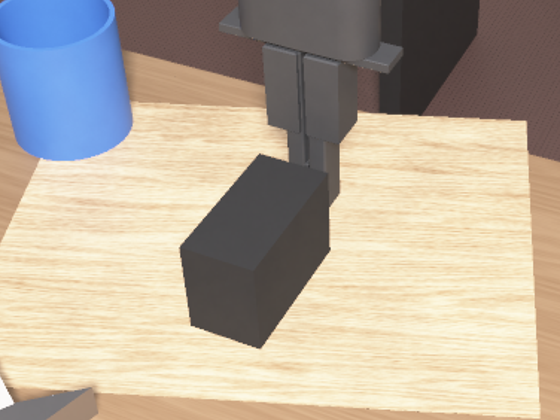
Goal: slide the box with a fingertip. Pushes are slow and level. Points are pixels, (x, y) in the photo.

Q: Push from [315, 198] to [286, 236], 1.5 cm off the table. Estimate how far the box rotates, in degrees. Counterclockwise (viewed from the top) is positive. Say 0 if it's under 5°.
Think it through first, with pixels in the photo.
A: In the photo, it goes mostly down.
The center of mass is at [259, 249]. Projected to the push's height, it's at [261, 269].
The push's line passes through the center of mass.
Pushing down, through the center of mass, slides it with almost no turn.
Answer: 0
